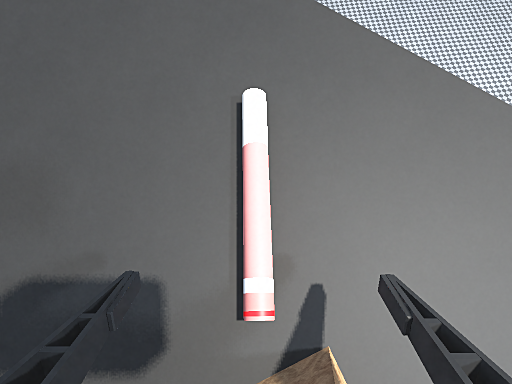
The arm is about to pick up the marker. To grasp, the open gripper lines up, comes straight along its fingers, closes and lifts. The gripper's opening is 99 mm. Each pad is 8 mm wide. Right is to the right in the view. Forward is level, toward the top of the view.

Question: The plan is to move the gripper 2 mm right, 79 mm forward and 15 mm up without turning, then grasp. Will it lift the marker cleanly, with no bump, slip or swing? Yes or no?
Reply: No
